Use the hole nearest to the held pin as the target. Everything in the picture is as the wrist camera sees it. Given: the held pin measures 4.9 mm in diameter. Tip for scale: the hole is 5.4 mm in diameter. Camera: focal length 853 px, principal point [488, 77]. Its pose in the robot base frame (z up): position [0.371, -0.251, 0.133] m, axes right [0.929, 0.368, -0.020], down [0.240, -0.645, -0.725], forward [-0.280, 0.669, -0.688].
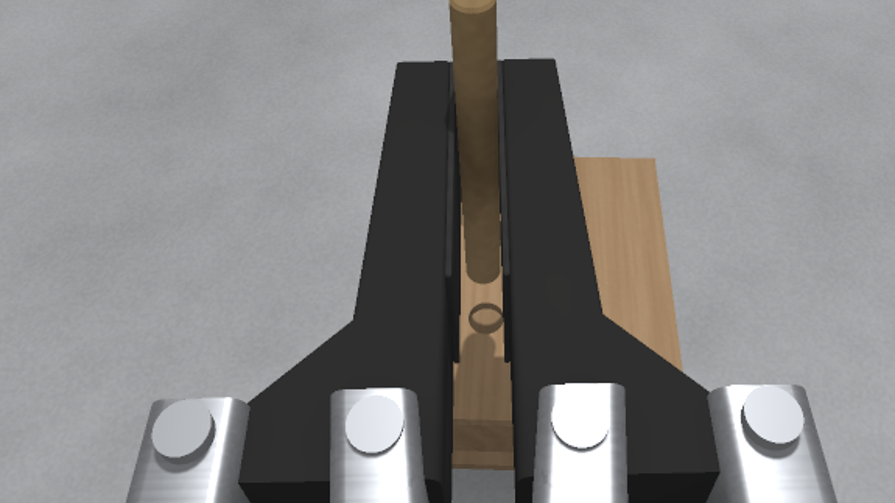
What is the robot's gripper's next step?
It's lined up and straight, so push it straight in.

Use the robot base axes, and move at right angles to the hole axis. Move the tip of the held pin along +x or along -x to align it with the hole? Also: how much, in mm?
+x, 0.1 mm

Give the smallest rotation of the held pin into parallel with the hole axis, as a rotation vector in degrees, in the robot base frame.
[0, 0, 0]

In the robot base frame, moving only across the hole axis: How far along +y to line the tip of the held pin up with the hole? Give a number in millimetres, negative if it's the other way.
0.0

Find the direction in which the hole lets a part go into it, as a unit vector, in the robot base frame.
[0.00, 0.00, -1.00]

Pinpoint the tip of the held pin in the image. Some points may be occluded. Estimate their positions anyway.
[483, 270]

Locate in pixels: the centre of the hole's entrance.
[486, 318]

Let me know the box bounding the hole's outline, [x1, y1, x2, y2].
[468, 302, 503, 334]

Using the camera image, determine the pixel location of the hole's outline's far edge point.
[485, 302]

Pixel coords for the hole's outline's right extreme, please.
[503, 317]

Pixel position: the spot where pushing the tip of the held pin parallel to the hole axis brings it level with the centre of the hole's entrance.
[485, 318]
